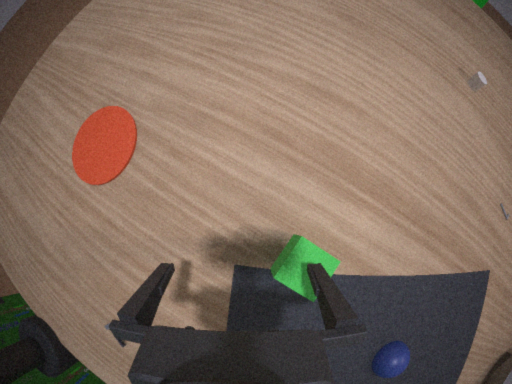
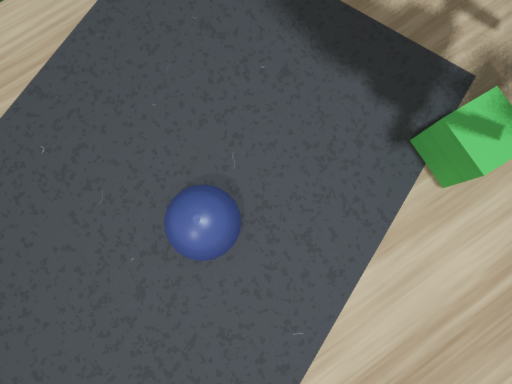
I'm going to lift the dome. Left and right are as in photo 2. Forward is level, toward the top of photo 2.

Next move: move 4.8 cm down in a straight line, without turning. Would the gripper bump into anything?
Yes.
